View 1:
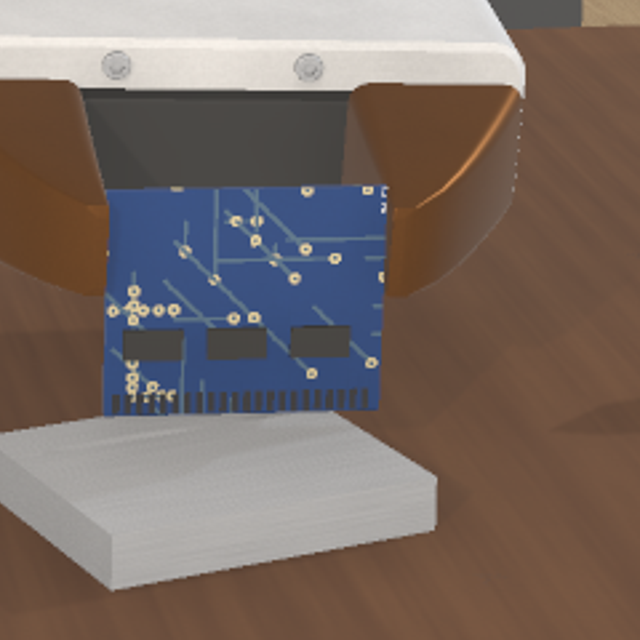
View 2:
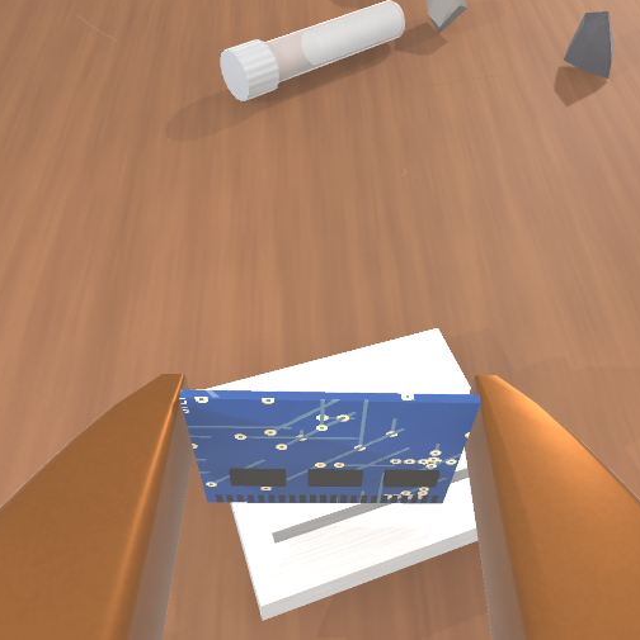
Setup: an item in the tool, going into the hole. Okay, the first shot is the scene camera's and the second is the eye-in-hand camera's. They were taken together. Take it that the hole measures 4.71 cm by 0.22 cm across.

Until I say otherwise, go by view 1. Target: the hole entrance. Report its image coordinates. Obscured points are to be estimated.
[170, 431]
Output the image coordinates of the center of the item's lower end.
[241, 412]
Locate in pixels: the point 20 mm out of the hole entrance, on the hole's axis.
[171, 317]
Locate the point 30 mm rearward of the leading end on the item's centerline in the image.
[245, 240]
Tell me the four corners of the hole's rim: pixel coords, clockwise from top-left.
[40, 450], [291, 408], [297, 412], [45, 454]
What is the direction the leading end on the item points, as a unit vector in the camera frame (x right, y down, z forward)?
[-0.02, 0.95, 0.31]
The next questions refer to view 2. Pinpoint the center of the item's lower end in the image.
[326, 499]
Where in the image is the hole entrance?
[385, 500]
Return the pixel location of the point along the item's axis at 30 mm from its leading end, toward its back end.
[331, 424]
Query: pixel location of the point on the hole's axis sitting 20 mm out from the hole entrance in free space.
[396, 454]
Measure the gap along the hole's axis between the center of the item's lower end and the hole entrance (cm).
0.26 cm
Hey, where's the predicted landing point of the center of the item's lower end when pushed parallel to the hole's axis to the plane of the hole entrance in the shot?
[326, 505]
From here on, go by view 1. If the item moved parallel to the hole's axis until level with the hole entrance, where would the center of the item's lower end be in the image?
[241, 426]
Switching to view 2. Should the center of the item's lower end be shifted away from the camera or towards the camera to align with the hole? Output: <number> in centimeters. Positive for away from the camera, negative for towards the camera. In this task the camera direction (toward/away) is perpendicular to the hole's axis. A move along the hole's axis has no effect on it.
0.31
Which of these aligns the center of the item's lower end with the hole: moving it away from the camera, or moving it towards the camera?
Away
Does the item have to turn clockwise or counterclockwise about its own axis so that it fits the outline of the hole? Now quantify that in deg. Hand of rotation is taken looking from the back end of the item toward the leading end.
Counterclockwise, 20°
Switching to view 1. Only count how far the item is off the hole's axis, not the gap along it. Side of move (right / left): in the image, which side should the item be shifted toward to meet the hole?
Left
